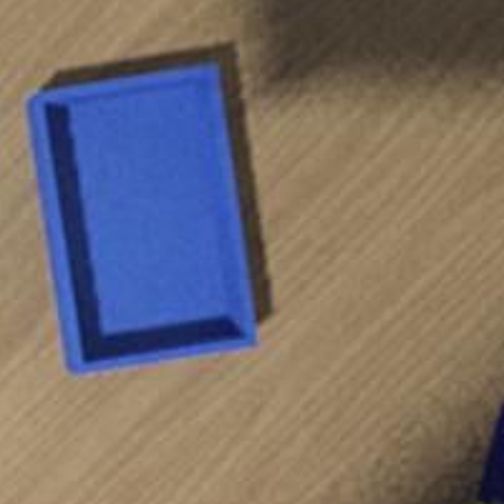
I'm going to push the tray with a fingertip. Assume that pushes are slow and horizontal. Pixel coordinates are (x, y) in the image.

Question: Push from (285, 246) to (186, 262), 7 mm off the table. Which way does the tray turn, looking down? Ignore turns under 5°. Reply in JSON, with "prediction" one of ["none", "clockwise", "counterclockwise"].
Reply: {"prediction": "clockwise"}

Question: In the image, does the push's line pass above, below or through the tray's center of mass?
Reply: Below it

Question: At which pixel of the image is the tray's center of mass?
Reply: (136, 222)
